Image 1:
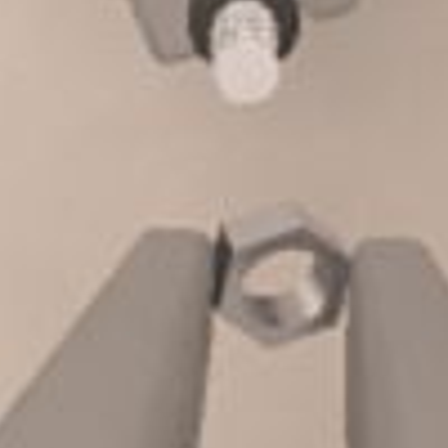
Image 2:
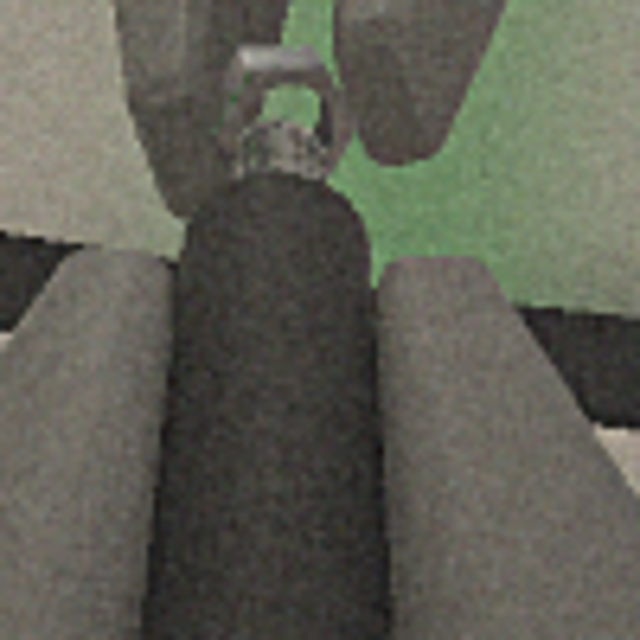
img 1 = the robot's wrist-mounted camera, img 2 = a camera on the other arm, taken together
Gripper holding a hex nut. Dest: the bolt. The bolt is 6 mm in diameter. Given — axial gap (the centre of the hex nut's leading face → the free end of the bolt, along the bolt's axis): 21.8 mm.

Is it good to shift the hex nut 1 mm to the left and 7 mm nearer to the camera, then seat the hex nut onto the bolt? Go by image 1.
No. Tilt the hex nut's rear end 11° to the left, pivoting on its leading end. Then make that move, and push it straight on.
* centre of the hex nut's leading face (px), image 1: x=271, y=258
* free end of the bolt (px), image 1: x=246, y=75
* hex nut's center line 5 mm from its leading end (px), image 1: x=286, y=288
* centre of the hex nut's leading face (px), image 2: x=287, y=129
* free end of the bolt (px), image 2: x=277, y=158
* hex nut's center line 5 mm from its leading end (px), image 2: x=275, y=108
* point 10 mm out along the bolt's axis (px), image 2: x=278, y=98
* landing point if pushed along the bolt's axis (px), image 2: x=285, y=261
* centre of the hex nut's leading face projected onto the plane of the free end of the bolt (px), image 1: x=263, y=149
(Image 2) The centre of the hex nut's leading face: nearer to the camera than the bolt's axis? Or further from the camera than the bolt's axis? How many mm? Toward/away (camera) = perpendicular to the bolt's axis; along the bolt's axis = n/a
further, 7 mm
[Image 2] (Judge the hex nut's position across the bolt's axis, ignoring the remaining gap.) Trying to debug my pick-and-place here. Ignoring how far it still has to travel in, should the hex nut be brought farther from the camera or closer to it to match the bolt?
Closer
